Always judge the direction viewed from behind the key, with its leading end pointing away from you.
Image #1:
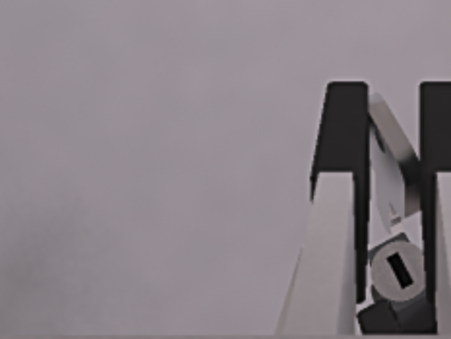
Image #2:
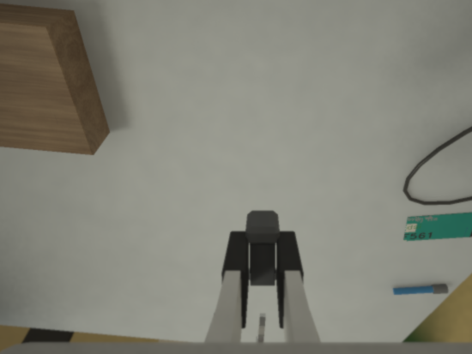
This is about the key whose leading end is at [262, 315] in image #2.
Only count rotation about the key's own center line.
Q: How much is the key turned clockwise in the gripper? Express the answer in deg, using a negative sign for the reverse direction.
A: -26.8
